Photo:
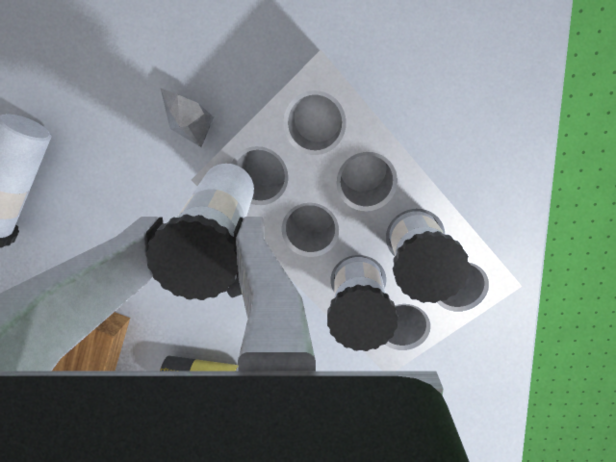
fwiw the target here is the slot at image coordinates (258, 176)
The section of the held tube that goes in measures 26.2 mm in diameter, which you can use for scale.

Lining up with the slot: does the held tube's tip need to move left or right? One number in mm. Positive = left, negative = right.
-15
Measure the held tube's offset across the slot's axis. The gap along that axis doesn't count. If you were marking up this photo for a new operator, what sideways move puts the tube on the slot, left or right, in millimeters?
Right, 15 mm
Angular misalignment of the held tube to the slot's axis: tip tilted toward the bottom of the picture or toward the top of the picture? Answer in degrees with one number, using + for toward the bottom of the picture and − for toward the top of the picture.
-7
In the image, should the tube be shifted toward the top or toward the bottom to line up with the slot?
Toward the top
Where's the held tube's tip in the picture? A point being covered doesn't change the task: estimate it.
(228, 187)
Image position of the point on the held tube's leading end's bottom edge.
(230, 208)
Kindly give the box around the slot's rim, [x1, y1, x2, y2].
[233, 150, 284, 201]
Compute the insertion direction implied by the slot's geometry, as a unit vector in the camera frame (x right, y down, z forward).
[0.07, -0.33, 0.94]
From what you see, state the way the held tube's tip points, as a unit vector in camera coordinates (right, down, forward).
[0.00, -0.44, 0.90]
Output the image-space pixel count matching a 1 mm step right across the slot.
1.9
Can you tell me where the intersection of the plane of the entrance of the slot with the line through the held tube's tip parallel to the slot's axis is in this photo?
(230, 185)
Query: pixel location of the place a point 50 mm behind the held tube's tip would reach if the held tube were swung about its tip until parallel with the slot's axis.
(198, 216)
